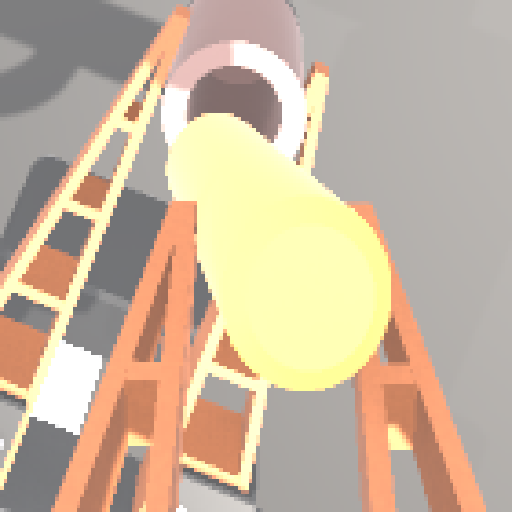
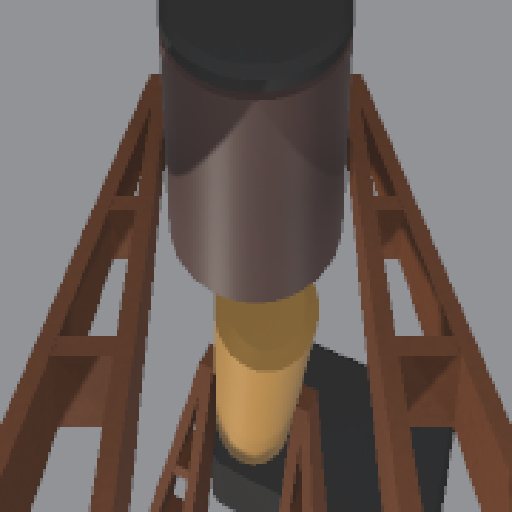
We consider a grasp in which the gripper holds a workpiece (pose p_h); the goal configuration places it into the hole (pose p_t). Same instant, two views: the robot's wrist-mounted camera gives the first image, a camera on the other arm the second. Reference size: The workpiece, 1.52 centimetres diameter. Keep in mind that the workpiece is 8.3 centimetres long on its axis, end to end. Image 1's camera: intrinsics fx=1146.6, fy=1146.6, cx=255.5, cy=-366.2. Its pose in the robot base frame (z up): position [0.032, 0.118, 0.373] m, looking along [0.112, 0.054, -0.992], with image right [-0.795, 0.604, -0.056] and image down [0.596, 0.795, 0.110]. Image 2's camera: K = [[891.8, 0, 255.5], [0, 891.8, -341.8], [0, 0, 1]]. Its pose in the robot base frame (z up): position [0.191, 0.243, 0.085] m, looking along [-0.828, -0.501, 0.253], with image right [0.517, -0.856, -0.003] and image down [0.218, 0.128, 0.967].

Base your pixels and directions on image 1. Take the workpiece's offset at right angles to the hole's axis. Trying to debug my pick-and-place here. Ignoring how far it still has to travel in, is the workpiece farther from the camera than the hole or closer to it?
Farther
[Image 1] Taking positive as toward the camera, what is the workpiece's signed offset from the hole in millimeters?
-2 mm
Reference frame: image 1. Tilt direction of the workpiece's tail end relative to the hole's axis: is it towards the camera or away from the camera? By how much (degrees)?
towards, 18.2°
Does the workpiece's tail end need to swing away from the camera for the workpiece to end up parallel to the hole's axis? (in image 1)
yes
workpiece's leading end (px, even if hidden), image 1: x=215, y=165
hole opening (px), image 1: x=233, y=114
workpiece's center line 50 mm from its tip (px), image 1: x=259, y=225
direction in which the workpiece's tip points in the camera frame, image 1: [-0.13, 0.30, 0.94]
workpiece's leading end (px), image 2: x=266, y=302
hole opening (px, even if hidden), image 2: x=255, y=212
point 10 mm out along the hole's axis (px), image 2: x=255, y=261
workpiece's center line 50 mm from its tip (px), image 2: x=257, y=380
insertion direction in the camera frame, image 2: [0.00, -0.93, -0.37]
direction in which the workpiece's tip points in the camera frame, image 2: [0.03, -0.76, -0.65]
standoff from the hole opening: 15 mm
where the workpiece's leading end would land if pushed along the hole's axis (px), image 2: x=267, y=227
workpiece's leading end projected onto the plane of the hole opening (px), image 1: x=220, y=122
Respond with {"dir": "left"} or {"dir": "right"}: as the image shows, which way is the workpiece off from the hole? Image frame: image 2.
{"dir": "right"}
